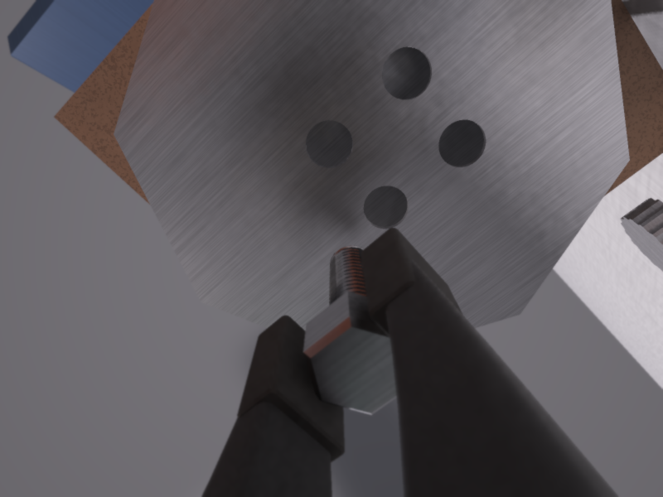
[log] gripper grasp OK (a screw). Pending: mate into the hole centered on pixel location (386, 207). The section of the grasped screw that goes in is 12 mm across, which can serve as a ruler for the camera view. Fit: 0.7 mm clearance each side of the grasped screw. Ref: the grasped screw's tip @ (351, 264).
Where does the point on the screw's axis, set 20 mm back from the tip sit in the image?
(354, 299)
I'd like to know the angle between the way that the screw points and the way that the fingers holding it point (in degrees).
0
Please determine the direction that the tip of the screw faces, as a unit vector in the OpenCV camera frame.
[0.00, -0.37, 0.93]
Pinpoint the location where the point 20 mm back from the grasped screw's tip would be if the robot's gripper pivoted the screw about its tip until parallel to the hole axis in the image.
(356, 300)
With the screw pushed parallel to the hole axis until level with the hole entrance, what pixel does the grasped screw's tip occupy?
(348, 240)
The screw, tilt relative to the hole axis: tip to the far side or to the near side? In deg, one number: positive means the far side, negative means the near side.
0
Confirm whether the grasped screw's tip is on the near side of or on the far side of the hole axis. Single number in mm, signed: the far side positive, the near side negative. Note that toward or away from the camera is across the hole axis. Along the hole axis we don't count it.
7
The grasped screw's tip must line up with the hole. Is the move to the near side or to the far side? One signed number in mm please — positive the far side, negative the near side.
-7
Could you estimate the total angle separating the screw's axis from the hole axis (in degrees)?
1
